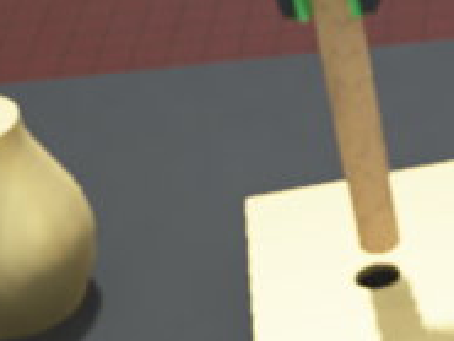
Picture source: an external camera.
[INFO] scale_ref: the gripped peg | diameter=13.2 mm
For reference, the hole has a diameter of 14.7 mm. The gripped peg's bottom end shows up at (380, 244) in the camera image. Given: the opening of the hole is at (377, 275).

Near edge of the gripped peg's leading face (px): (382, 255)
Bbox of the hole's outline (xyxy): [353, 261, 400, 289]
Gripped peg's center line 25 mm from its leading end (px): (367, 176)
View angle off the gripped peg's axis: 56°

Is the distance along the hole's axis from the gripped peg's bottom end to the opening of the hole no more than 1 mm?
No
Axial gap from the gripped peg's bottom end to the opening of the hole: 11.5 mm
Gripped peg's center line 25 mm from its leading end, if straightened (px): (366, 175)
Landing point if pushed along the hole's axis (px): (386, 275)

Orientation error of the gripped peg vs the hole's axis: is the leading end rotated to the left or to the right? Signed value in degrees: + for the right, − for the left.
0

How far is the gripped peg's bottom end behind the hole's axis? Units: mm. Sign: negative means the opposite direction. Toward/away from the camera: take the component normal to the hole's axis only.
-0.7

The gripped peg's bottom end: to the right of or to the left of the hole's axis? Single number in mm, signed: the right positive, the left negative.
2.8

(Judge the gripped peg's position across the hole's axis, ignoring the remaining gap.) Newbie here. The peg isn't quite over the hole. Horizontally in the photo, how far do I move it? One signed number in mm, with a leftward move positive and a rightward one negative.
+2.8 mm
